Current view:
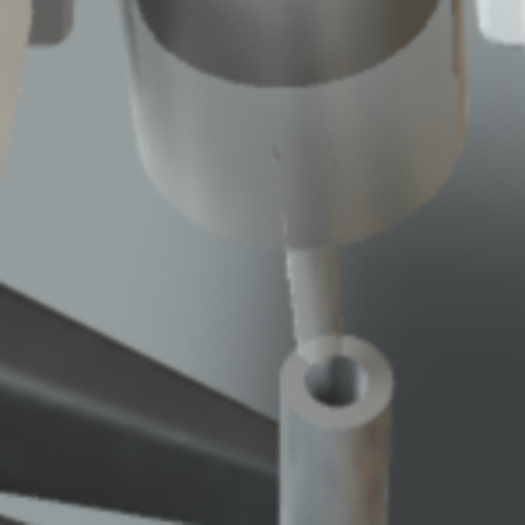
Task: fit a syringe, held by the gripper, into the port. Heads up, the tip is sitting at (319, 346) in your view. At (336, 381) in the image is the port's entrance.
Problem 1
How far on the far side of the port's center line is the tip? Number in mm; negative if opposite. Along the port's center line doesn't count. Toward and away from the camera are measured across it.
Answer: -1.6
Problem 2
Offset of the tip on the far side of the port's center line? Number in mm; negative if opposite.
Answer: -1.6
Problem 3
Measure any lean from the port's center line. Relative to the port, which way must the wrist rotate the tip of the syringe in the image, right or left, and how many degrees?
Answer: Left, 3.4 degrees
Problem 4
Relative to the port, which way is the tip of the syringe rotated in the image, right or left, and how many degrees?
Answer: Right, 3.4 degrees
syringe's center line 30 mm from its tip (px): (296, 52)
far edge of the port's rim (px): (336, 355)
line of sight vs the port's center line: 36.2°
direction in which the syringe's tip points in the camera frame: [0.06, 0.77, 0.64]
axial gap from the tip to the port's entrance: 6.1 mm
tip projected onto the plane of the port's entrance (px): (318, 399)
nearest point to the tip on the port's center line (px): (337, 328)
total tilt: 3.4°
